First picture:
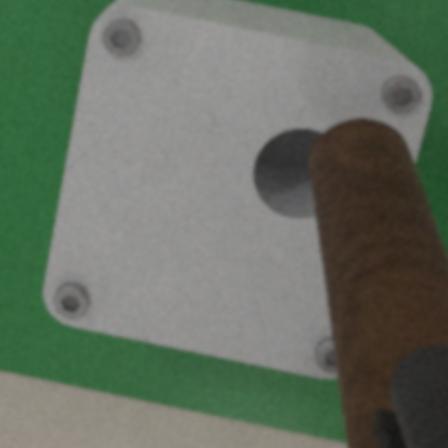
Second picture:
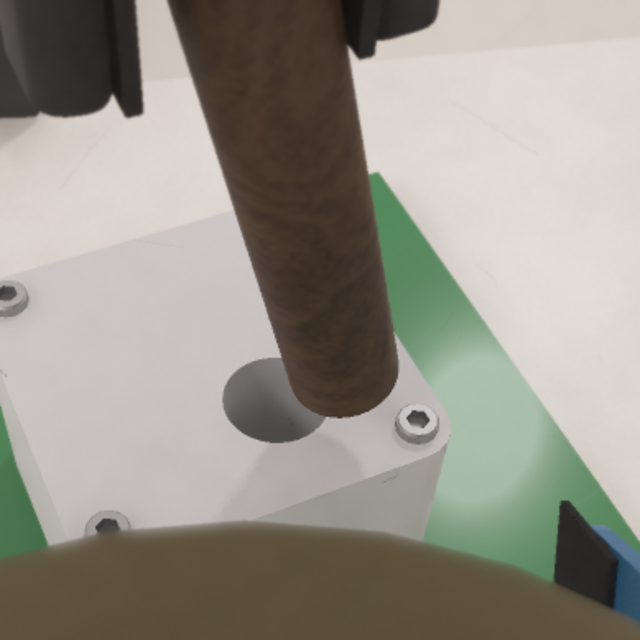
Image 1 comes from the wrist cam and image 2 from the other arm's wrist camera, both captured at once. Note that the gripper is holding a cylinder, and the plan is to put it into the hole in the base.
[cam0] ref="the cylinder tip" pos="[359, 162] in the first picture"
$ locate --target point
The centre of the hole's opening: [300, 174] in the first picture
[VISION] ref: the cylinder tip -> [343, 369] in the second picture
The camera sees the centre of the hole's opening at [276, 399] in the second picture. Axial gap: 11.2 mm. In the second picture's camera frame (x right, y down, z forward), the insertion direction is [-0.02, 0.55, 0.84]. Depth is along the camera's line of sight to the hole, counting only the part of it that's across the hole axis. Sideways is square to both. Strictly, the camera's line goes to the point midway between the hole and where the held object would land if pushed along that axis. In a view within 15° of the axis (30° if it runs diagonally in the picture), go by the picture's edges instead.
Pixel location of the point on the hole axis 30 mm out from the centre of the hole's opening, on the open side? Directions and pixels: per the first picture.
[321, 244]
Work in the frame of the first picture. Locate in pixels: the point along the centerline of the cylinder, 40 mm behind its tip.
[404, 345]
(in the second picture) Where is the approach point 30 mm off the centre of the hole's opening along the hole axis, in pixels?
[282, 260]
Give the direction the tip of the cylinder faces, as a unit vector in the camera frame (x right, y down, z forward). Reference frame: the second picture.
[0.18, 0.44, 0.88]
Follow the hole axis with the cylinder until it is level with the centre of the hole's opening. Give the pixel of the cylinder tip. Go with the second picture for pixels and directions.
[338, 416]
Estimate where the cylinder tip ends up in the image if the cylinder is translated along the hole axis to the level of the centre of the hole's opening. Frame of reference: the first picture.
[348, 142]
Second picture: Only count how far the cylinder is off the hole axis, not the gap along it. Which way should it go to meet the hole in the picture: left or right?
Left
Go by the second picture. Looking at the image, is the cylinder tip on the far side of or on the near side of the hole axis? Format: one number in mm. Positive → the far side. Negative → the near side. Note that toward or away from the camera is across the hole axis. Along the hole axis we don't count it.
-2
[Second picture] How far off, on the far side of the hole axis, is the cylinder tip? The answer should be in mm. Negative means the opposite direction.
-2
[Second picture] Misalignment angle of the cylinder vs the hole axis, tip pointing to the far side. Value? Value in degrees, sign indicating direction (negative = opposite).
+8
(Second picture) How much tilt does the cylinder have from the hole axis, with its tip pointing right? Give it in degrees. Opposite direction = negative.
+11
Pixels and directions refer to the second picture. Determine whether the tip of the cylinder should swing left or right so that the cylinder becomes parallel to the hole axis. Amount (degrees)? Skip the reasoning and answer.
Left, 11 degrees
